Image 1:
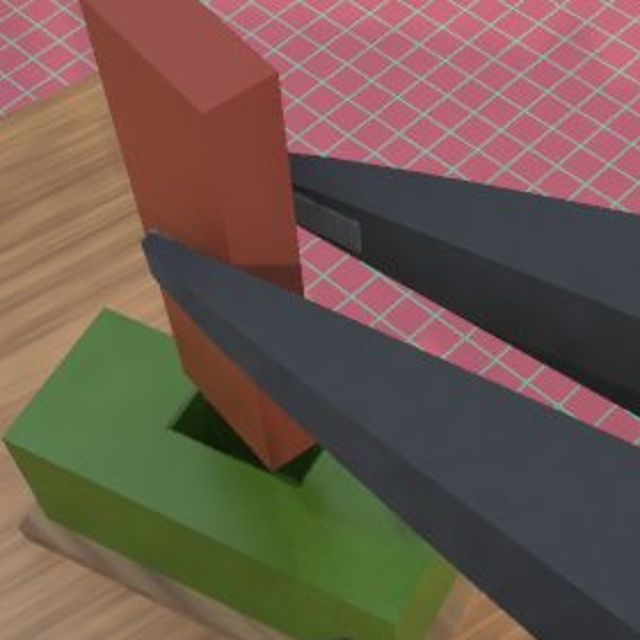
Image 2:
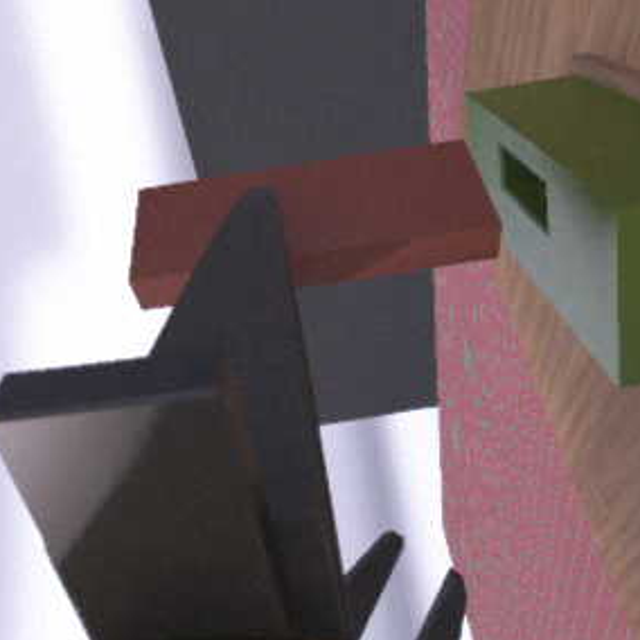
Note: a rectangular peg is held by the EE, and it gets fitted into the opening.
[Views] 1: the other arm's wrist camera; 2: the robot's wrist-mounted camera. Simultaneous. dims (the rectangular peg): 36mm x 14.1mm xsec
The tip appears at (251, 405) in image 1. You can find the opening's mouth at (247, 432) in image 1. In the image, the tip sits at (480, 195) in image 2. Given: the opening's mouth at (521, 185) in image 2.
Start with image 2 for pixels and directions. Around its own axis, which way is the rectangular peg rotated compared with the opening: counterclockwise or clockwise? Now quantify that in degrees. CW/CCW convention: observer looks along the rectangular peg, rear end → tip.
23.8° clockwise
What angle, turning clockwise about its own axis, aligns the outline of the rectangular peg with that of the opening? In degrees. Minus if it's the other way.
-23.8
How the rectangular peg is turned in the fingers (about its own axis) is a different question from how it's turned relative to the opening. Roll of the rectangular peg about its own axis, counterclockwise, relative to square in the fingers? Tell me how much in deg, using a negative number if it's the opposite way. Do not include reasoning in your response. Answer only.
-16.4
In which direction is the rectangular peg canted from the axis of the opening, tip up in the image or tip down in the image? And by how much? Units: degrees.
0.7° down
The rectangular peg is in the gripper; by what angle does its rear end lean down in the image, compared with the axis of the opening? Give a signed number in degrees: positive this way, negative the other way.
-0.7
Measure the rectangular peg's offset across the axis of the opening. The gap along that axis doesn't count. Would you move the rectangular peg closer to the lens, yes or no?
No
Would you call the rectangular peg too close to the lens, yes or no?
Yes
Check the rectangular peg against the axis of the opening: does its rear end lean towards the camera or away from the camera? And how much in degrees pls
0.2° away
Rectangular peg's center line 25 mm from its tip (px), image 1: (237, 339)
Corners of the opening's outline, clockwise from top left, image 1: (200, 383), (326, 439), (297, 484), (170, 426)
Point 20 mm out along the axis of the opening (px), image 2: (455, 196)
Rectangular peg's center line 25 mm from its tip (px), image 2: (396, 208)
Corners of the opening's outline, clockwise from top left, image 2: (499, 145), (545, 185), (547, 233), (501, 186)
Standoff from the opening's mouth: 13.2 mm
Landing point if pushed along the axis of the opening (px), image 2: (524, 188)
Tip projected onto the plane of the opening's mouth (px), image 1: (257, 436)
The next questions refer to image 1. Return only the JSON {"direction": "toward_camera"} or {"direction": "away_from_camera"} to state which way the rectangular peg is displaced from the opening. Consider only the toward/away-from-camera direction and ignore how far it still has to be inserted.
{"direction": "toward_camera"}
